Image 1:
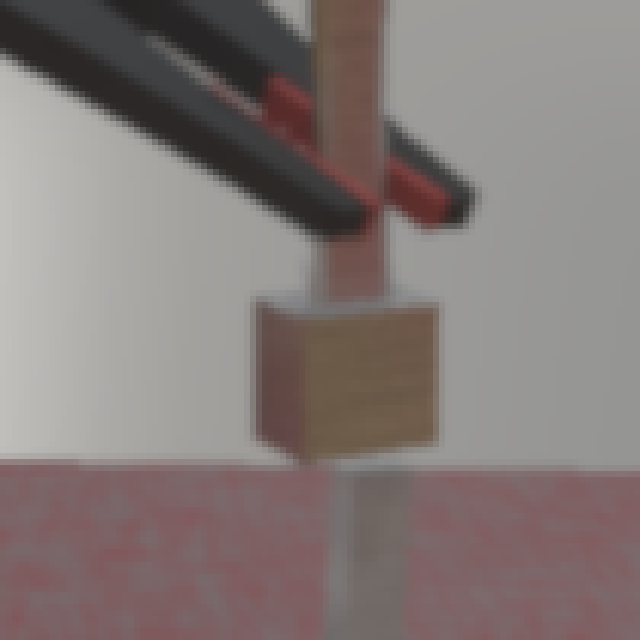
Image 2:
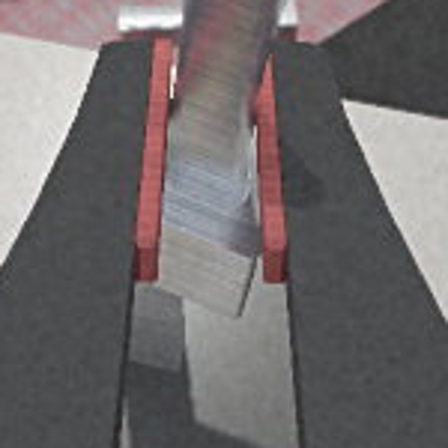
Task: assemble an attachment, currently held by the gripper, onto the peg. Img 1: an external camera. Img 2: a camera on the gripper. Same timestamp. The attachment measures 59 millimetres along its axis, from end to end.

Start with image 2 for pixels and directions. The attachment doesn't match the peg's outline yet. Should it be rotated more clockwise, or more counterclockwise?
It should be rotated more counterclockwise.
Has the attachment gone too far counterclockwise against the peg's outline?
No
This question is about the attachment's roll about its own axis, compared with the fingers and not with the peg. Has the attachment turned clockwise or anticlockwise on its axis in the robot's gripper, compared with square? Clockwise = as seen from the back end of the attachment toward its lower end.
Clockwise
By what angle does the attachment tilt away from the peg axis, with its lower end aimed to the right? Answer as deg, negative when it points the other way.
-5
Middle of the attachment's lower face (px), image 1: [345, 442]
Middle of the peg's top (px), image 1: [374, 466]
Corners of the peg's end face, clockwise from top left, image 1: [332, 465], [393, 459], [415, 466], [354, 472]
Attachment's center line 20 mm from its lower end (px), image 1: [346, 263]
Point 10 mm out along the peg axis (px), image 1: [379, 377]
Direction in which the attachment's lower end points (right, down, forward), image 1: [-0.03, 0.99, 0.15]
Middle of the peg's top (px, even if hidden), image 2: [145, 256]
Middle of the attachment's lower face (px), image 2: [189, 240]
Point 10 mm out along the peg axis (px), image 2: [142, 219]
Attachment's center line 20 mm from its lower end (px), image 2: [204, 157]
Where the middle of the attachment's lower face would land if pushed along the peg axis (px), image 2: [190, 253]
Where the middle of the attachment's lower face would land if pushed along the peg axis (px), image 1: [343, 472]
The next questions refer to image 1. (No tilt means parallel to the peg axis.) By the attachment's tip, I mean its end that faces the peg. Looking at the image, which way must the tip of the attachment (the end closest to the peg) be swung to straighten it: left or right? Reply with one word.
left
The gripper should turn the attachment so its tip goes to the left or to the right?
So the tip goes to the left.
